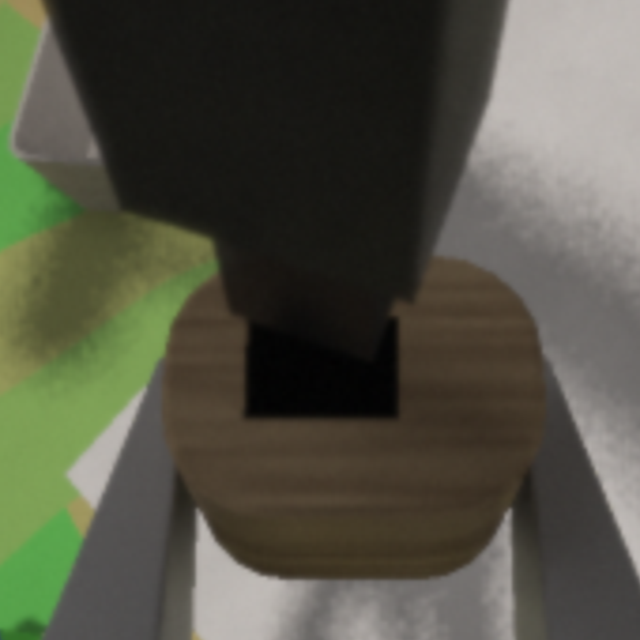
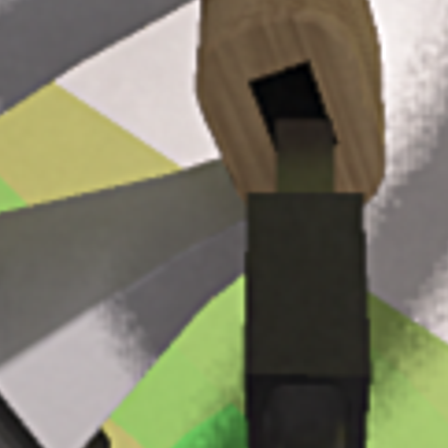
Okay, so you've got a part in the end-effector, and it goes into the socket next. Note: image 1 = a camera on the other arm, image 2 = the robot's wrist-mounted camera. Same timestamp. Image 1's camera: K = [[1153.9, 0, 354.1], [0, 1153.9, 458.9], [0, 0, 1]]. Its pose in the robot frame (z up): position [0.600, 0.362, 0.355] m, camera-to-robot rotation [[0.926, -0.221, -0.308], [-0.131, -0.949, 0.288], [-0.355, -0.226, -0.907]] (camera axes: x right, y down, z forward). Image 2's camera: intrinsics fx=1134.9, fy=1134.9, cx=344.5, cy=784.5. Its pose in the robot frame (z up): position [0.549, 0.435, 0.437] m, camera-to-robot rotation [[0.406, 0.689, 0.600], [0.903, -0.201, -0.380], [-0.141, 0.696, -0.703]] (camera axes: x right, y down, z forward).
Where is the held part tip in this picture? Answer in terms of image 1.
(318, 295)

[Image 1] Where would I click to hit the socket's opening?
(322, 366)

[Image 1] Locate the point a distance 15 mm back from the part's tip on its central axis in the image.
(310, 174)

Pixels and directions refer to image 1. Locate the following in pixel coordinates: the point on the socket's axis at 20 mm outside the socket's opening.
(312, 236)

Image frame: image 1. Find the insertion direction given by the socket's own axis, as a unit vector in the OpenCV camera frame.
[0.00, 0.29, 0.96]

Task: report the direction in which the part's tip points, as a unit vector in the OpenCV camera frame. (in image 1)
[0.00, 0.30, 0.95]

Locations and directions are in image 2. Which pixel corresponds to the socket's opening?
(294, 113)

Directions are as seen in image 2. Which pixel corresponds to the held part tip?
(304, 157)

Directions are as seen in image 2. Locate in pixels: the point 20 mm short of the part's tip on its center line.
(305, 273)

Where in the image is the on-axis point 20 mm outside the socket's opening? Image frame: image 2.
(293, 222)

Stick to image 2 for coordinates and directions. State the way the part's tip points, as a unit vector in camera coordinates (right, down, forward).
[-0.02, -0.90, 0.44]

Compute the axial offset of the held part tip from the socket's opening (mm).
9.1

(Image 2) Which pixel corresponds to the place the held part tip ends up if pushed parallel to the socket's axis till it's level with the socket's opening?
(304, 109)

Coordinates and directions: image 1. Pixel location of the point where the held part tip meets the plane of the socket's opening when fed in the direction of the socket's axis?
(322, 348)

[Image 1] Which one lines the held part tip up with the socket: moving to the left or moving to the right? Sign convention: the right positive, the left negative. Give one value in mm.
-0.1

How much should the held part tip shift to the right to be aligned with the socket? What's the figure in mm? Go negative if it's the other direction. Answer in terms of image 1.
-0.1

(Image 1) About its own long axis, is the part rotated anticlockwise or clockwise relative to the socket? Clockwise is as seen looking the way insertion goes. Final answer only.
Clockwise

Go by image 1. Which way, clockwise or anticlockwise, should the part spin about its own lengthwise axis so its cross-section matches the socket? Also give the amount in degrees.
19.7 degrees anticlockwise

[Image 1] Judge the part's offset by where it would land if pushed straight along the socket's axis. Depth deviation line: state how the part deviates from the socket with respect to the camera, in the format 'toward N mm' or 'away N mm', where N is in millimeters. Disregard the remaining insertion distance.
away 1.4 mm

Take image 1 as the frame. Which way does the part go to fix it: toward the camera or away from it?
Toward the camera, 1.4 mm.
